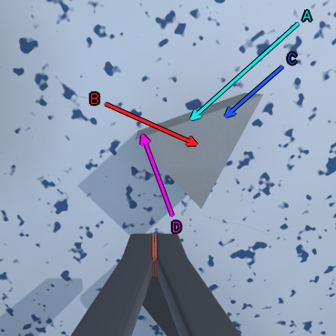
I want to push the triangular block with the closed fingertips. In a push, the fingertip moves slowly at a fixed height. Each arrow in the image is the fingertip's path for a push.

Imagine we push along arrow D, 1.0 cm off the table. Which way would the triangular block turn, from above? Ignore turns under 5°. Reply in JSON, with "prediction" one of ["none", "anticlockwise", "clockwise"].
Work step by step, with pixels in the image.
The push goes from (172, 214) to (142, 135).
In the image, it goes mostly up.
The center of mass is at (194, 144).
The push's line passes left of the center of mass.
Pushing up, left of the center of mass, turns it clockwise.
Answer: {"prediction": "clockwise"}
